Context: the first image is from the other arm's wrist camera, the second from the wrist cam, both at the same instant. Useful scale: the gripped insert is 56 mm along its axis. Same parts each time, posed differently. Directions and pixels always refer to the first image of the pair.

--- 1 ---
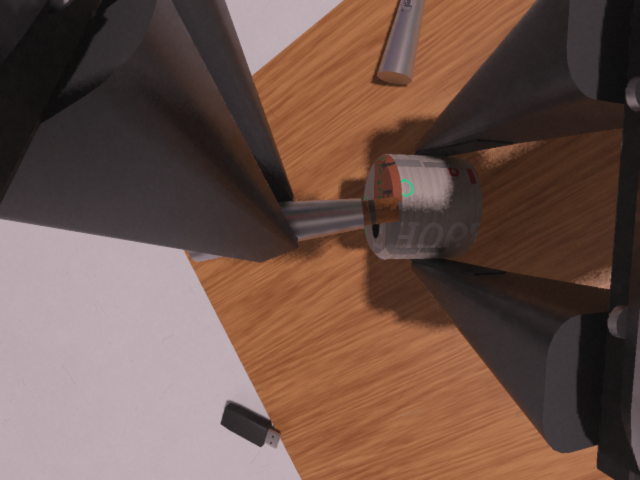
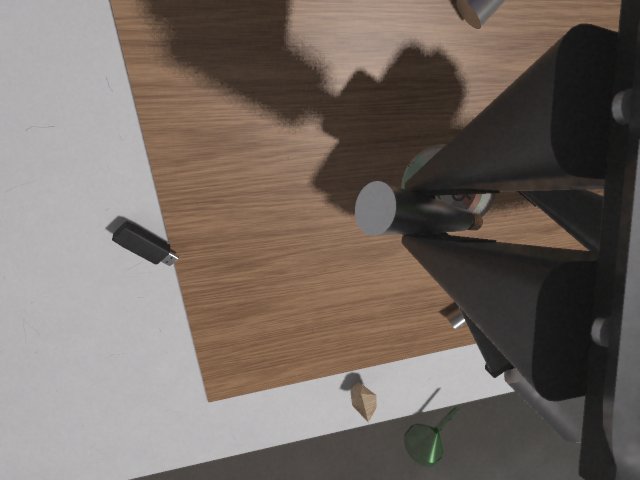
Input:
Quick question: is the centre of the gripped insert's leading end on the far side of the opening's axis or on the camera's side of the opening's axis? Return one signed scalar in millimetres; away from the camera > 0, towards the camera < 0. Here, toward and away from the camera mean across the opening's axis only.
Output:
-21
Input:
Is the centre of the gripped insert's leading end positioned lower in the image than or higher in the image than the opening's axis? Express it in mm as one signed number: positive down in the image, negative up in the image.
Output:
-5
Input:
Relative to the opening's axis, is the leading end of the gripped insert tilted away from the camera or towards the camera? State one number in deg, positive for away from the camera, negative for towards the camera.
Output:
-14.5
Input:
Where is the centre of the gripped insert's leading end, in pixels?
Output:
x=397, y=208
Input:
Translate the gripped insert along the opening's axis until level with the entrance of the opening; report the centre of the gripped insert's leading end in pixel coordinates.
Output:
x=401, y=208

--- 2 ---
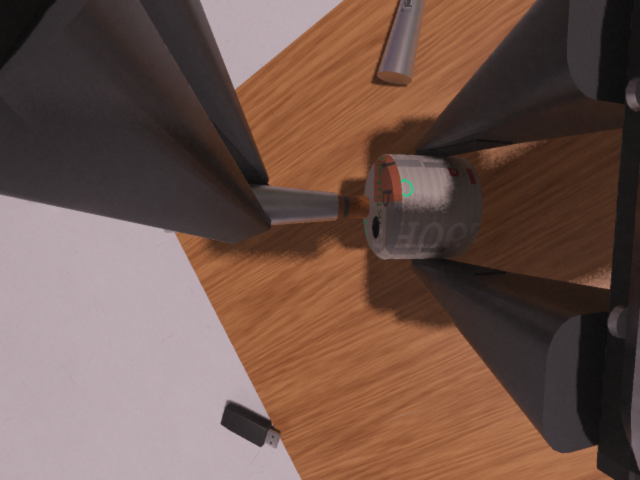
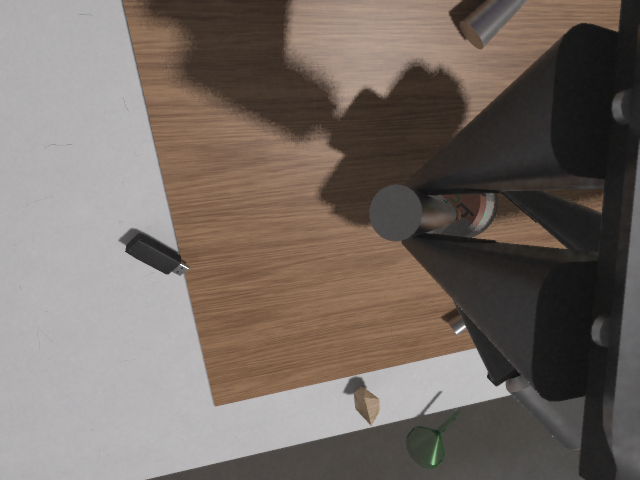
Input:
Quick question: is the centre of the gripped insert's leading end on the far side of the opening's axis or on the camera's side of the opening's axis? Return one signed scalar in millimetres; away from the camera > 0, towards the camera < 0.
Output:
-9
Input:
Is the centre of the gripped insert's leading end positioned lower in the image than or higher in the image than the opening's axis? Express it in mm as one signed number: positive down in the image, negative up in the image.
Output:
-6
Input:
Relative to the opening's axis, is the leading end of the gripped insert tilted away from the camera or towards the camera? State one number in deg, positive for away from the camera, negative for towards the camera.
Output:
0.0
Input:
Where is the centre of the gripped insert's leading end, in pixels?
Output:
x=366, y=206
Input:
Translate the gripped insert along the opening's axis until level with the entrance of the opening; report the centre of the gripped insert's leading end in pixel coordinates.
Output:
x=385, y=207

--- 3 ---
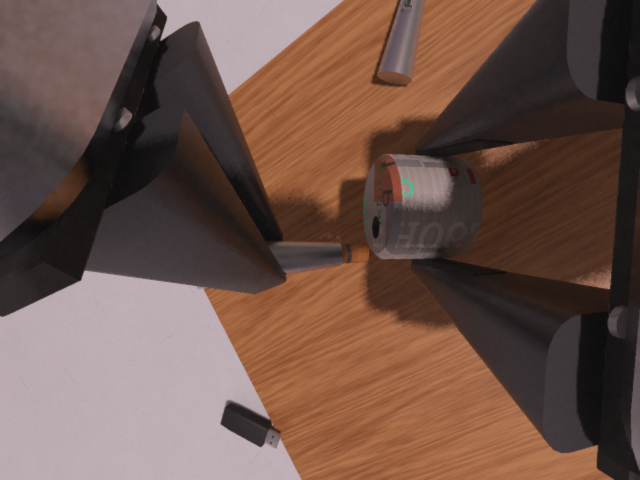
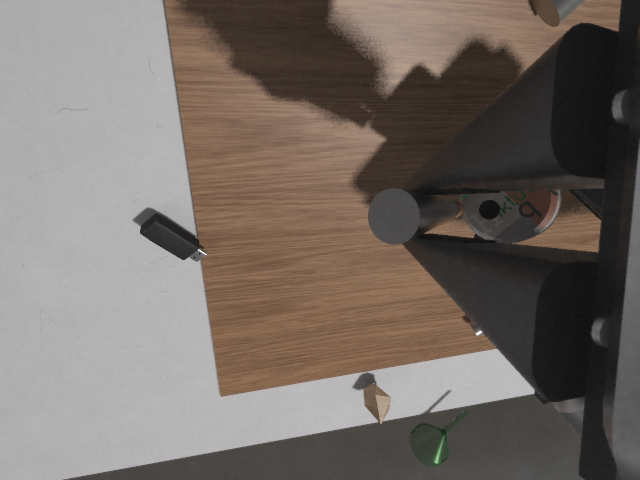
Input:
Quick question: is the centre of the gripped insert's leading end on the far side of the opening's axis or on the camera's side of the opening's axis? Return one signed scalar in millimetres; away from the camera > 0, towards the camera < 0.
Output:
9
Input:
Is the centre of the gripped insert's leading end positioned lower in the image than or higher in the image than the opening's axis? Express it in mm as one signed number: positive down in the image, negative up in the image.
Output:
8
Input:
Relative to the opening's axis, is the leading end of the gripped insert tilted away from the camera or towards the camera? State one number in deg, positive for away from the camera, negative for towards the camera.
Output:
1.3
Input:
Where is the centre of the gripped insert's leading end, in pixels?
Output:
x=366, y=252
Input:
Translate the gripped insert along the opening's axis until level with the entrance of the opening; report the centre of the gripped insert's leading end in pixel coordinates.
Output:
x=366, y=252
